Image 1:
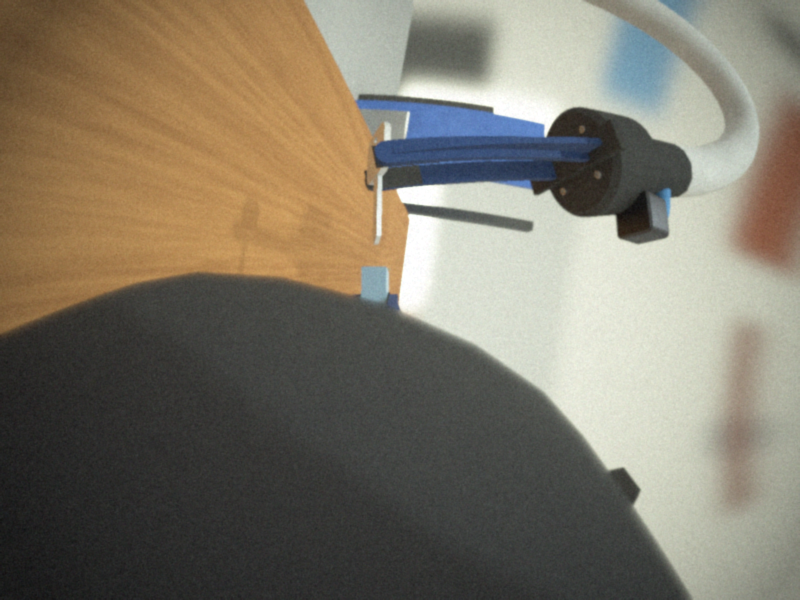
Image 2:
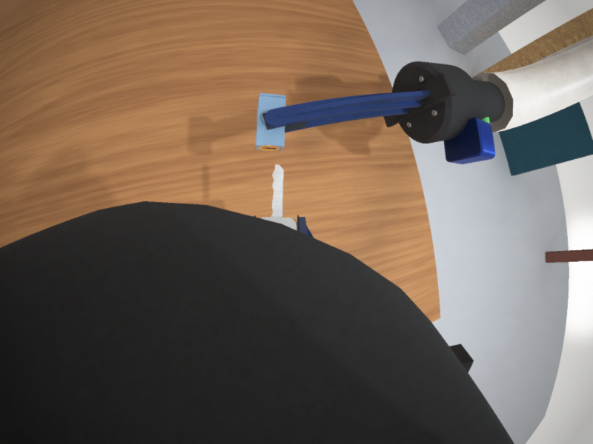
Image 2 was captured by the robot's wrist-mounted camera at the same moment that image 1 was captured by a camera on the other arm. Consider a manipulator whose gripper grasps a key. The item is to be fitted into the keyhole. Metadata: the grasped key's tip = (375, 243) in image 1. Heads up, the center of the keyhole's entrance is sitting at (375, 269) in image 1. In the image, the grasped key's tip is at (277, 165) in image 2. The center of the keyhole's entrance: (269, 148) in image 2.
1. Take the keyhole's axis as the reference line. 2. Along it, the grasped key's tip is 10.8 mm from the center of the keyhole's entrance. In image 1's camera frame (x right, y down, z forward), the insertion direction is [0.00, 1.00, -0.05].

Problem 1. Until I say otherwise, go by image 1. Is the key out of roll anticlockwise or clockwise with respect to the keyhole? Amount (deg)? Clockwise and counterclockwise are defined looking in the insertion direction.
anticlockwise, 23°
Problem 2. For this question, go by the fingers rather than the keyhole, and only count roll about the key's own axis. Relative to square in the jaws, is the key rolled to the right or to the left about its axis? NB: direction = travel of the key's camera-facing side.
right
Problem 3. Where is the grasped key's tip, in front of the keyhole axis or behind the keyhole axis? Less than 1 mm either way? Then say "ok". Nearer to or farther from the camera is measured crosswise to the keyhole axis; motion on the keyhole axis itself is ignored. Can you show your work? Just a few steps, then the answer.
Image 1: tip at (375, 243), keyhole at (375, 269)
Image 2: tip at (277, 165), keyhole at (269, 148)
Let g be the gap along the axis, d the offset away from image 1's camera, and s the offset to the right in image 1
s ≈ -0.1 mm
In image 1 it looks 11.6 mm out along the axis: 0.99 g - 0.17 d = 11.6
In image 2 it looks 5.5 mm across the axis (right is positive): -1.0 d + 0.03 s = 5.5
Solving: g = 10.8 mm, d = -5.5 mm
Answer: in front
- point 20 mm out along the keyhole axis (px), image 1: (376, 227)
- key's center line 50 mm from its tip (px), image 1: (378, 147)
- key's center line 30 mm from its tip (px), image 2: (276, 212)
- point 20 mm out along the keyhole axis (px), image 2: (268, 179)
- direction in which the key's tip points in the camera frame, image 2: [0.02, -1.00, -0.05]
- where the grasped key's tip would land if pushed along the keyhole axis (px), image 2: (277, 148)
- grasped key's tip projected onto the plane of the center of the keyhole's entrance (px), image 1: (375, 267)
